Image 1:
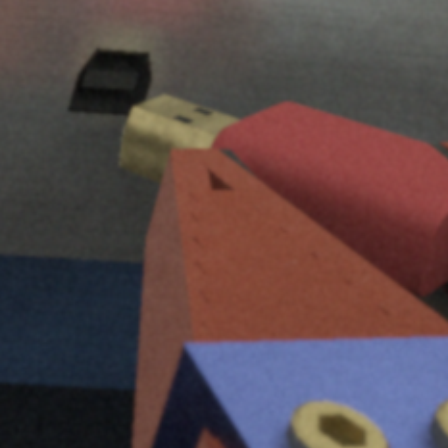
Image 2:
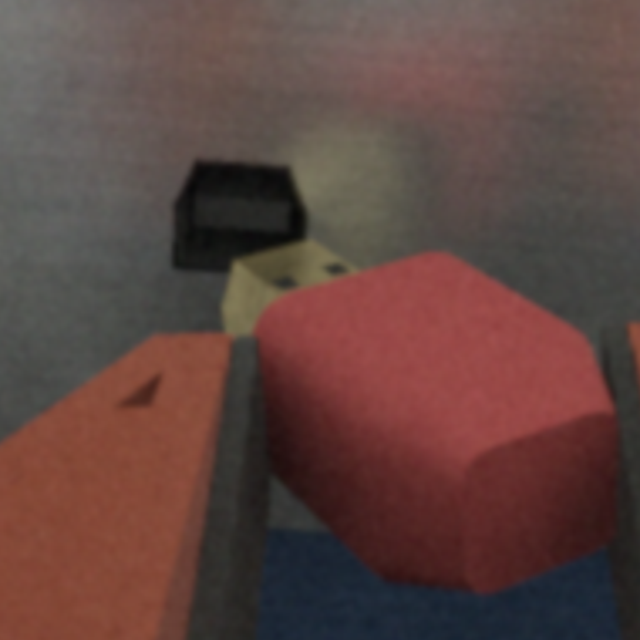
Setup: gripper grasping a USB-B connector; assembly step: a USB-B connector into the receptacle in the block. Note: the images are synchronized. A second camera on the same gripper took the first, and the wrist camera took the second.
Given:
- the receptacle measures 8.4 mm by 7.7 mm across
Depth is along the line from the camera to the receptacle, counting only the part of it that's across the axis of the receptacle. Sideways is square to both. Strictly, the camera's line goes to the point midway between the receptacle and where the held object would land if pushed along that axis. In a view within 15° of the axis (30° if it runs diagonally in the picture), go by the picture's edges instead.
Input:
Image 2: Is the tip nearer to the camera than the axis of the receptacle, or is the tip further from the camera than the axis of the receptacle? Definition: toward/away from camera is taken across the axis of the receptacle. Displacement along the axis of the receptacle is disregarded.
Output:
Further
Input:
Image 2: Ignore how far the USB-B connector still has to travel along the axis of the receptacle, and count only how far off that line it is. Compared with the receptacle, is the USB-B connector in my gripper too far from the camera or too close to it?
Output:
It's too far from the camera.
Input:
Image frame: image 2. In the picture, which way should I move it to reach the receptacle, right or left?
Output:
left
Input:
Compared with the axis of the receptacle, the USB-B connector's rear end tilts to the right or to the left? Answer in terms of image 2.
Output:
Right
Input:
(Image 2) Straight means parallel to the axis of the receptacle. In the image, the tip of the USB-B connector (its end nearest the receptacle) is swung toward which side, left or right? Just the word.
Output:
left
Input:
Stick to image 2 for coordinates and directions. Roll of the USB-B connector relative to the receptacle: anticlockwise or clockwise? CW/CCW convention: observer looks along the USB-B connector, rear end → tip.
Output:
Anticlockwise
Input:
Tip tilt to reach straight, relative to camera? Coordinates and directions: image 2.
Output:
11° toward the camera.
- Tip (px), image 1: [143, 128]
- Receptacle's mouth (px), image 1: [113, 82]
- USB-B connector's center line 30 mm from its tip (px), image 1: [433, 236]
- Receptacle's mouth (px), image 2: [240, 218]
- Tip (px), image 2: [277, 299]
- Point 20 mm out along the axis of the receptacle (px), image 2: [212, 366]
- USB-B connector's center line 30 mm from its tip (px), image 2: [526, 487]
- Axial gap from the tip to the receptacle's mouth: 4 mm
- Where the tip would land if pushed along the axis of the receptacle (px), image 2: [280, 270]
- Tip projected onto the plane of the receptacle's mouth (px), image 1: [128, 112]
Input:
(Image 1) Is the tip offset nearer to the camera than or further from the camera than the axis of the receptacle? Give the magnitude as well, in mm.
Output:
Further, 5 mm
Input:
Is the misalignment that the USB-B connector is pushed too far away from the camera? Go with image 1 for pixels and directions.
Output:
Yes
